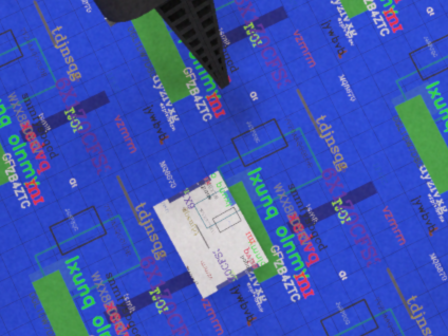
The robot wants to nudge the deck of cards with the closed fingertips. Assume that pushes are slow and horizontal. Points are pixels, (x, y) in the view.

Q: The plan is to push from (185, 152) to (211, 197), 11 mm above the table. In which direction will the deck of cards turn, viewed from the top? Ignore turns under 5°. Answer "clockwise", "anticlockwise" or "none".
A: clockwise
